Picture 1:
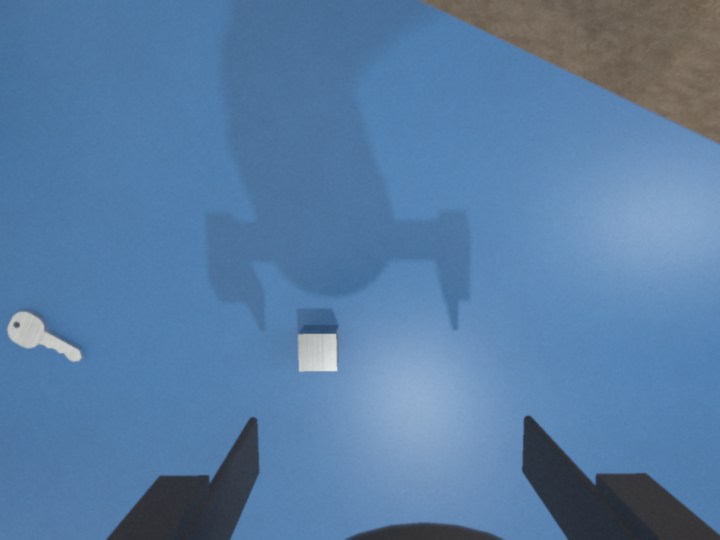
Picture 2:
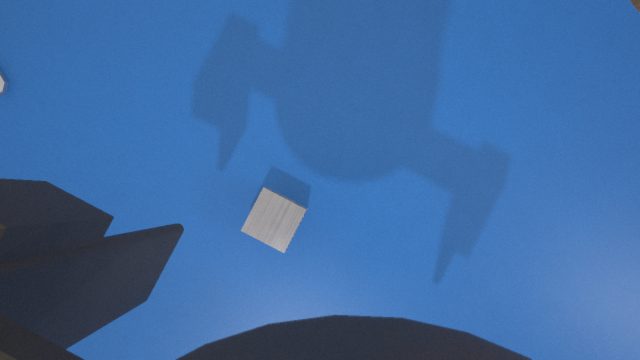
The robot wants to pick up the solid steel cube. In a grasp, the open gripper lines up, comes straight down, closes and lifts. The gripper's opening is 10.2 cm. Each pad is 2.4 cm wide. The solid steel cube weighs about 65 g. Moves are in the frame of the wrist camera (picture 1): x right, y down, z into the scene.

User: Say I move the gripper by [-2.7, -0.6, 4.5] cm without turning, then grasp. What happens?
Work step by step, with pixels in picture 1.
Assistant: Open fingertips: [230, 392] and [430, 390]
Their height above the table: 3.1 cm
Way in: clear.
Between the pads: nothing. They close 1.1 cm short of it.
Answer: The fingers miss it, and close on air.
